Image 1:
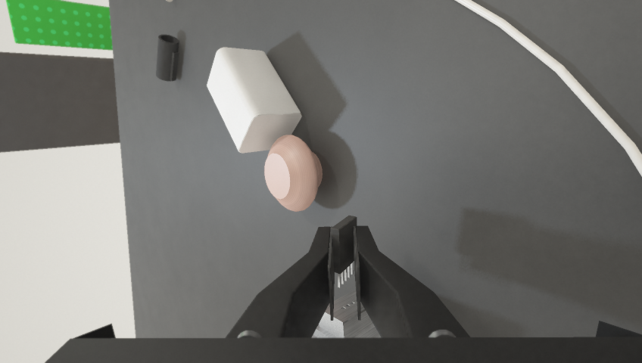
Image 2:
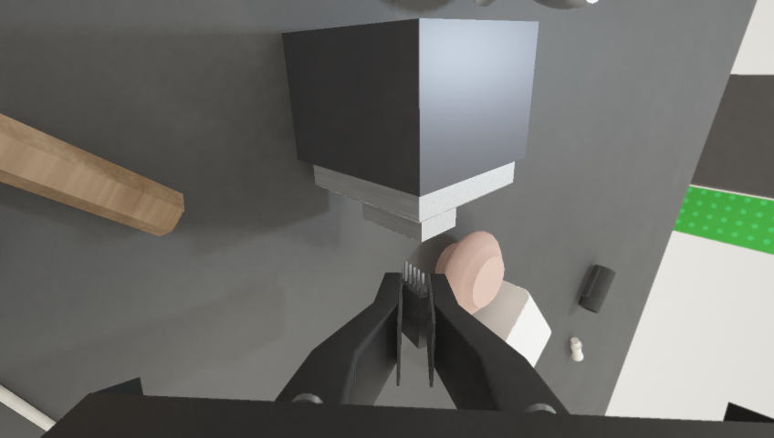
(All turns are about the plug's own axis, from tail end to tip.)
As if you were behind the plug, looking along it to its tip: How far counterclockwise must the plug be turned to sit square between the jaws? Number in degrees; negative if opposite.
30

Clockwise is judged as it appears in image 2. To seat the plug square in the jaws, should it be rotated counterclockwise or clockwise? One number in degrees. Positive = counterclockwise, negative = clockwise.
-30
